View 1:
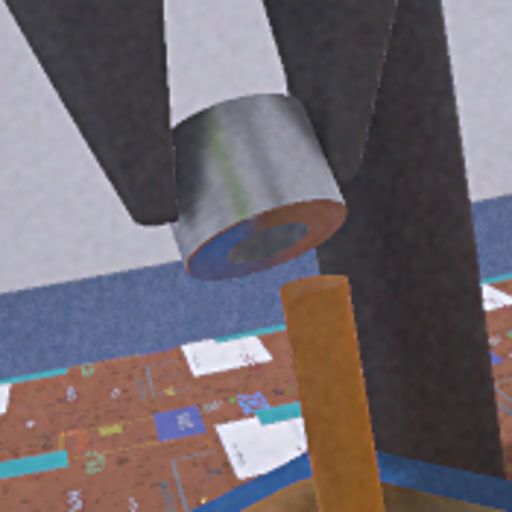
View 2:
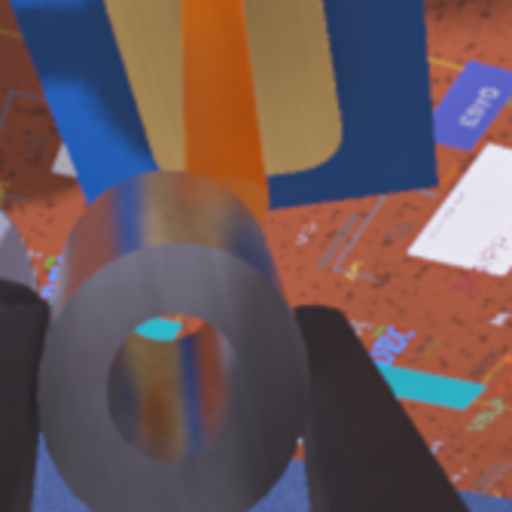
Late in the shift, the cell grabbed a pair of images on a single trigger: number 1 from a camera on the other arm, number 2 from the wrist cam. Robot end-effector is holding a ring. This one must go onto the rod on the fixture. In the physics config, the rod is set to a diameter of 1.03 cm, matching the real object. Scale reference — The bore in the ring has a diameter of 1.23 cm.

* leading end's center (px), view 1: (267, 243)
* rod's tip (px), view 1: (313, 284)
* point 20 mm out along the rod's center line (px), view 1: (292, 151)
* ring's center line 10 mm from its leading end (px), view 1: (244, 182)
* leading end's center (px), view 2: (166, 282)
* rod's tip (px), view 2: (227, 204)
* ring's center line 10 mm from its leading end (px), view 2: (170, 336)
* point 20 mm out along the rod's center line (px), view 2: (241, 393)
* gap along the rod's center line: 8.2 mm
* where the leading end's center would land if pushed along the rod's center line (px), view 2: (166, 214)
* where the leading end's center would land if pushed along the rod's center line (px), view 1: (277, 298)
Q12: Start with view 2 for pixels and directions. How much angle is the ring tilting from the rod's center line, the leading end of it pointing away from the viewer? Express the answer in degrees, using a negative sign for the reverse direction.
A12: +31
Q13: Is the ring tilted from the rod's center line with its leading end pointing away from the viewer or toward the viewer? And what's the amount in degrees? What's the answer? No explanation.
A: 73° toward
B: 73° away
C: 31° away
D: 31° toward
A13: C
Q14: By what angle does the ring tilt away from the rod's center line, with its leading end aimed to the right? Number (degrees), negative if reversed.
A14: -4
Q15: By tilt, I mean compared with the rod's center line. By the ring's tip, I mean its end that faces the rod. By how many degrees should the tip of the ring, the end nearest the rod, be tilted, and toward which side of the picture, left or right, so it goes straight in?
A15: 4° to the right
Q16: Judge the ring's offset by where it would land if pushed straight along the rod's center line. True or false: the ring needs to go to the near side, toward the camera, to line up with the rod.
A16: True
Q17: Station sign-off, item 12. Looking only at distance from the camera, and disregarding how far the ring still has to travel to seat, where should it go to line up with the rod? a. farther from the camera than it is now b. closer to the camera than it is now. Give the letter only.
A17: b
